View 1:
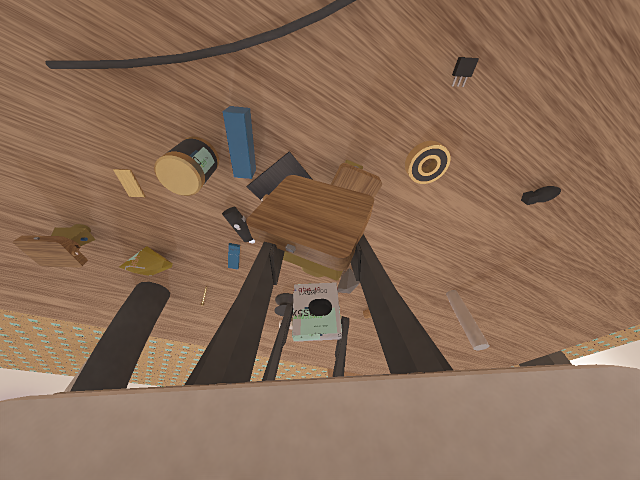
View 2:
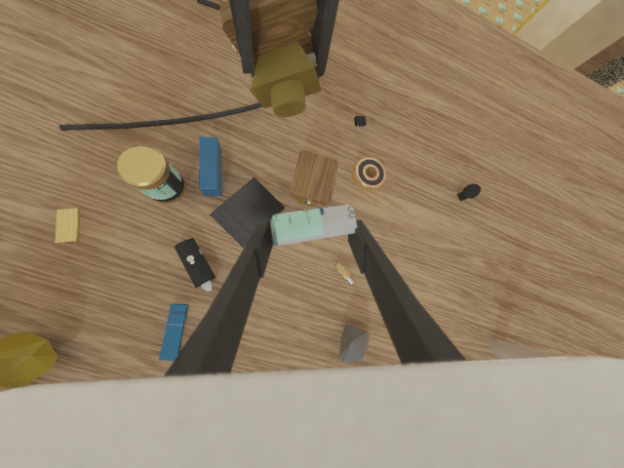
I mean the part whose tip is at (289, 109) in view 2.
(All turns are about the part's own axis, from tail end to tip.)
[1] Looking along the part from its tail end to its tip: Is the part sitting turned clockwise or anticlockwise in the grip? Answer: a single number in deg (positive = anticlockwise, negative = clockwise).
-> -27
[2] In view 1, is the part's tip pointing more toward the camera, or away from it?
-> Away
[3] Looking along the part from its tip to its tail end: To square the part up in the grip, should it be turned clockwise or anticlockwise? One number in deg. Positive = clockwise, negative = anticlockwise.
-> 27
